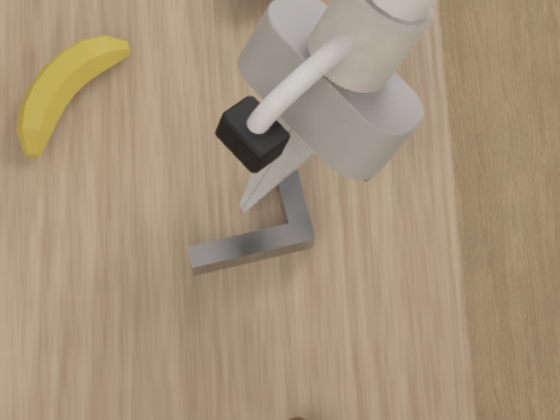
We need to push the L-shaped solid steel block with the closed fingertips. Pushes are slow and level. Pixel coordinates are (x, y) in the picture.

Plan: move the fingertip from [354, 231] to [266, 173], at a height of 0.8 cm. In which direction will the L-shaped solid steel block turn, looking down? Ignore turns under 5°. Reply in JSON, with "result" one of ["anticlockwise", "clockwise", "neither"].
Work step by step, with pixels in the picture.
In the picture, it goes mostly left.
The center of mass is at [266, 222].
The push's line passes above the center of mass.
Pushing left, above the center of mass, turns it counterclockwise.
Answer: {"result": "anticlockwise"}
